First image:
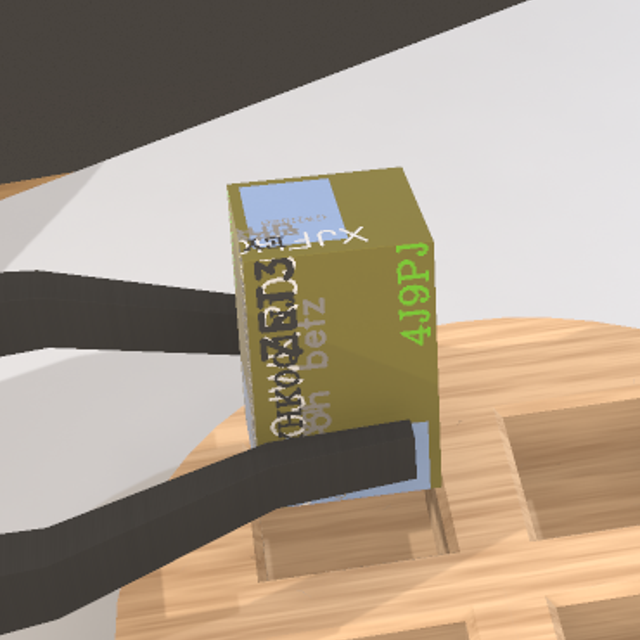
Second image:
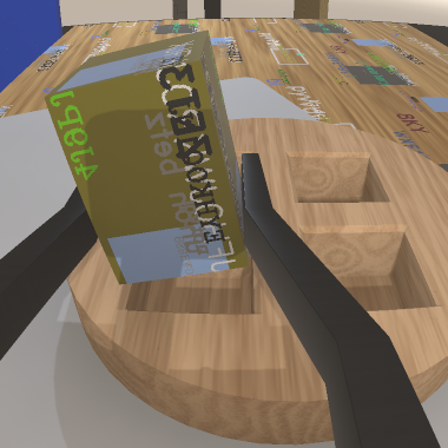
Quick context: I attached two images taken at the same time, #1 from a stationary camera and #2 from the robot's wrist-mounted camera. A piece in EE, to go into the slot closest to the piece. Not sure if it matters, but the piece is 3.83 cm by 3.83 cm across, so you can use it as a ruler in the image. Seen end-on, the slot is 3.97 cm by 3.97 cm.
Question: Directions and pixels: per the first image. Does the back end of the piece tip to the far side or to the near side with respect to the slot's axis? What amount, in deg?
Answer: 11.7° to the far side
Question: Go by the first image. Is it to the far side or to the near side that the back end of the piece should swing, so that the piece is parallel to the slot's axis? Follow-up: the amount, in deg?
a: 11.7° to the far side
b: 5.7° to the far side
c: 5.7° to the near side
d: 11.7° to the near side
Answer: d
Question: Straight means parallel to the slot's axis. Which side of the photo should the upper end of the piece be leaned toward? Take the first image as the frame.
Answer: The left.
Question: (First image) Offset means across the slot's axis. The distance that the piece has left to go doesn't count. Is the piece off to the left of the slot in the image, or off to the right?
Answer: It's off to the left.
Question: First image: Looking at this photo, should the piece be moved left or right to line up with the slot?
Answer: It should be moved right.
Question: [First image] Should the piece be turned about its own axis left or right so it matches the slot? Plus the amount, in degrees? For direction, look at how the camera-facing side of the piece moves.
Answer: 1.6° left
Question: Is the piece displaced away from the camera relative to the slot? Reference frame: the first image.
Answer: Yes
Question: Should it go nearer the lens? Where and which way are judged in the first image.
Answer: Yes
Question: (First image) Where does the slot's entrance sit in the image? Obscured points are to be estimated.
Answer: (347, 495)
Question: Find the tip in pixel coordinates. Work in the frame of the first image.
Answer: (340, 451)
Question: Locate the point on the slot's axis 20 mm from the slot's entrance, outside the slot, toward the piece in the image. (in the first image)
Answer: (341, 429)
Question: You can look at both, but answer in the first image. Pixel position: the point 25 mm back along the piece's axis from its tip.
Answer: (334, 352)
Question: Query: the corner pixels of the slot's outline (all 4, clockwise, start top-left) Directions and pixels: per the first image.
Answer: (251, 446), (421, 422), (449, 546), (266, 574)
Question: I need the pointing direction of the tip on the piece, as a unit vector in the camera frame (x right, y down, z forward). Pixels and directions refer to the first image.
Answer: [0.03, 0.91, 0.40]
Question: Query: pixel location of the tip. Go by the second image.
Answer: (187, 236)
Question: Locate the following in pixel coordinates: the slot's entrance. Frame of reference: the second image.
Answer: (193, 264)
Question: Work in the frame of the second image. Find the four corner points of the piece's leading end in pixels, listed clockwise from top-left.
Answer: (140, 213), (244, 195), (249, 266), (119, 284)
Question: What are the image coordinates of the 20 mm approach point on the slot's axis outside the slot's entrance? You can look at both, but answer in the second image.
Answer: (190, 216)
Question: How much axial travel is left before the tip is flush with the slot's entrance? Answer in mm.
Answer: 12.3 mm
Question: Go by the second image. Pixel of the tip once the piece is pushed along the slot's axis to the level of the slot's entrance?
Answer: (189, 265)
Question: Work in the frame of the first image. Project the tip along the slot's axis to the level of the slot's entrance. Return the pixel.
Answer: (343, 491)
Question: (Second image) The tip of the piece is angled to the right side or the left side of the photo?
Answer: It is angled to the right side.
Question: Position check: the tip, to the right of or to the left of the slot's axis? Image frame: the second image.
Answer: left
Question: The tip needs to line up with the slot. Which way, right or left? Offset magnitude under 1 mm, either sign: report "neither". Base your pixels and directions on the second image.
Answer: right
